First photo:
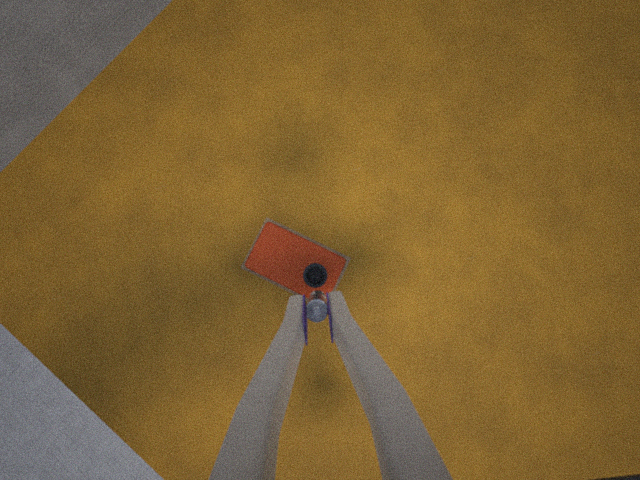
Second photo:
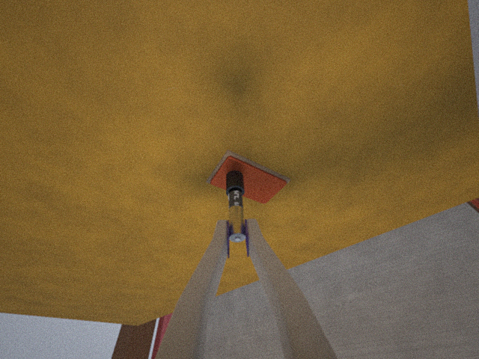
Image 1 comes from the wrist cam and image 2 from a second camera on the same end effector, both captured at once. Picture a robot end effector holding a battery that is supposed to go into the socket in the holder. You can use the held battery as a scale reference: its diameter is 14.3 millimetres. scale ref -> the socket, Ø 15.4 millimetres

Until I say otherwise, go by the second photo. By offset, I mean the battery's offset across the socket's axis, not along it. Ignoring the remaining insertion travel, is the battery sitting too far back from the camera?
No.

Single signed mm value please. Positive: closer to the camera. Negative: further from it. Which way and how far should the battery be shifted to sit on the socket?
-18.9

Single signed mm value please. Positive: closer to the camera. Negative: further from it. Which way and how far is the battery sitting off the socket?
18.9

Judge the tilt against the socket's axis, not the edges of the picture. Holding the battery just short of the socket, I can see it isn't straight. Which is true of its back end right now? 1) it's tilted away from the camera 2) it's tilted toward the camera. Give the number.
2

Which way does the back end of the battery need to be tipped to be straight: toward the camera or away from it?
The back end needs to be tipped away from the camera.
